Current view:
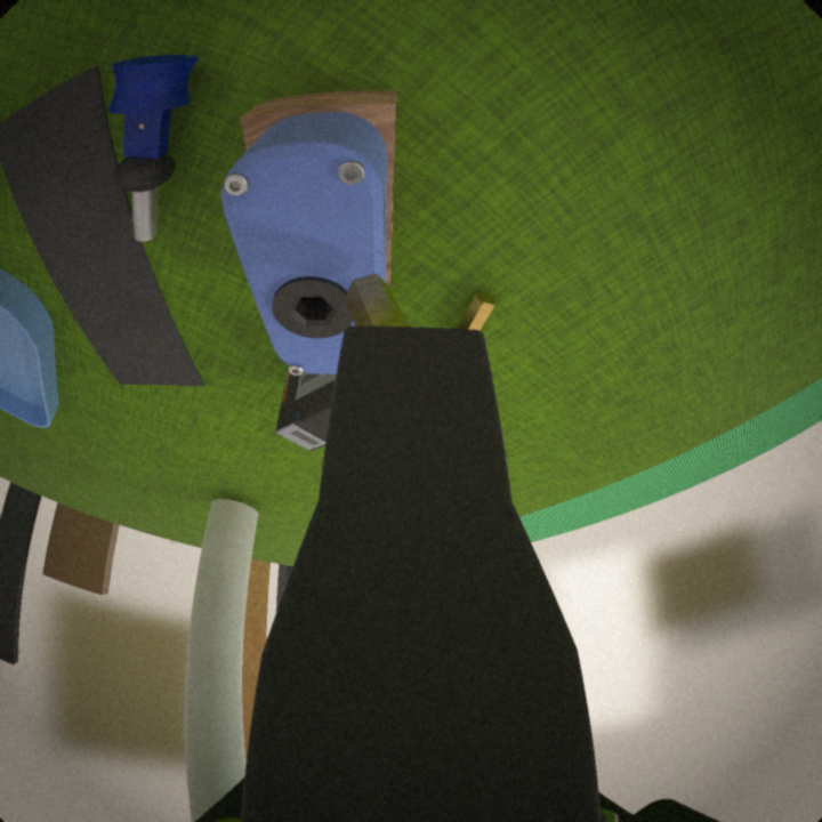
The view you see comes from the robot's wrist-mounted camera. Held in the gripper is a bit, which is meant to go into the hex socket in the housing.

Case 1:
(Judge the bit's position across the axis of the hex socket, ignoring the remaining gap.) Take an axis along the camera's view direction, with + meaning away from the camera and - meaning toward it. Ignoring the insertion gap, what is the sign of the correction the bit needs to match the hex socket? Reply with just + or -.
+

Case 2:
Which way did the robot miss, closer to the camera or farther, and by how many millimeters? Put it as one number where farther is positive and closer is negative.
-13.8 mm

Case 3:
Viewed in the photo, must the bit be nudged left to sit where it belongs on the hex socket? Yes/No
Yes

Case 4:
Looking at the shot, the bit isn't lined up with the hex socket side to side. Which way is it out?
Right

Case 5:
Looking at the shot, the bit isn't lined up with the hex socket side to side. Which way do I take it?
Left

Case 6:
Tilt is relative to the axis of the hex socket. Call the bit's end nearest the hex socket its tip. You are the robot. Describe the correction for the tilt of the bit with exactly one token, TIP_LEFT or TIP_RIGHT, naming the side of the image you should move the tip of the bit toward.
TIP_RIGHT

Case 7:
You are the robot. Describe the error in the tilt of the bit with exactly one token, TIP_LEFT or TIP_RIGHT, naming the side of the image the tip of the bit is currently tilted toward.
TIP_LEFT
